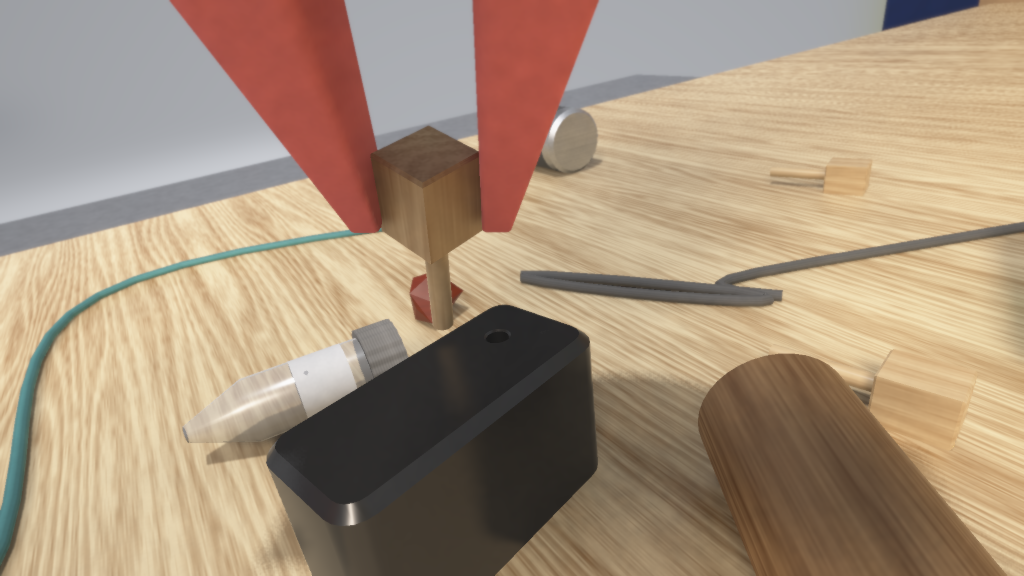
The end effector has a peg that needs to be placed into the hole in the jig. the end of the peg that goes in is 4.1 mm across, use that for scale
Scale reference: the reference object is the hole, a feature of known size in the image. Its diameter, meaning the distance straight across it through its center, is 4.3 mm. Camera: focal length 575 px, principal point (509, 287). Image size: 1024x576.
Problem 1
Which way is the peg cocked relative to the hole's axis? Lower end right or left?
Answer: Left
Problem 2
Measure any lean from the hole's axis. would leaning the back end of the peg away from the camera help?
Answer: yes
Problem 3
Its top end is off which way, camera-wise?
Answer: Toward the camera.
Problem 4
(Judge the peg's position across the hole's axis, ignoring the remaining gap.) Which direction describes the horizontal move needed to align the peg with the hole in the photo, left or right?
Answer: Right
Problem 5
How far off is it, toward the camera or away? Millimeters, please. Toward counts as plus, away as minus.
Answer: -4.2 mm
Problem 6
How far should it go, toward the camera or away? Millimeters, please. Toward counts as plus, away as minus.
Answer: +4.2 mm
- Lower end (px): (443, 322)
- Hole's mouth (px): (497, 335)
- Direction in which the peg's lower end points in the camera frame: [-0.01, 0.71, 0.71]
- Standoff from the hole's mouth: 2.6 mm
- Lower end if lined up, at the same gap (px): (495, 324)
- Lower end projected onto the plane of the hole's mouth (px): (445, 333)
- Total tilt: 20°
